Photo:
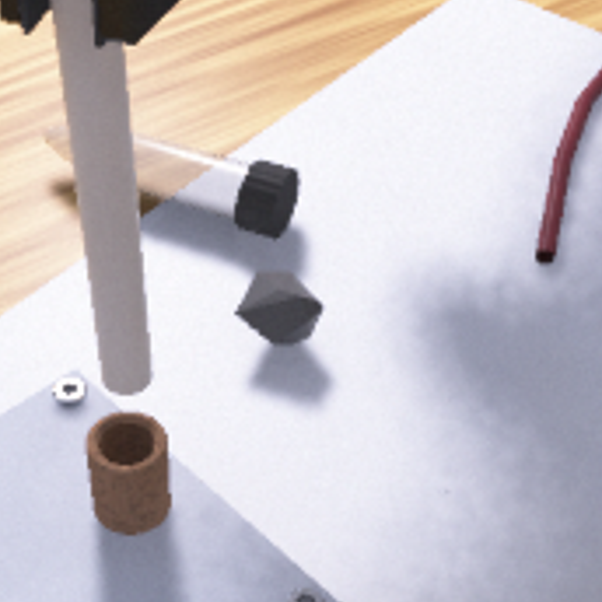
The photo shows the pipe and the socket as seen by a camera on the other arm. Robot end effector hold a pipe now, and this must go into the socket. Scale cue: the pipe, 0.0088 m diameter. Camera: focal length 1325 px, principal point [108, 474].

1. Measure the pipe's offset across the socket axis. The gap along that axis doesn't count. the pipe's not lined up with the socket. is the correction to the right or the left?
to the left
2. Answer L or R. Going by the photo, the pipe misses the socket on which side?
R
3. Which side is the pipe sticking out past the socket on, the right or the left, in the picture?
right
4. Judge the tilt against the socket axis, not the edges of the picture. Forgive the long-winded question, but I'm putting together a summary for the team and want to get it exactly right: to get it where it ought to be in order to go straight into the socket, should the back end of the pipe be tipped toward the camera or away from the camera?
Away
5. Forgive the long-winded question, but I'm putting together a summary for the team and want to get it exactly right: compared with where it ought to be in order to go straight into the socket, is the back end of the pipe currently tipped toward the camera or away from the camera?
Toward
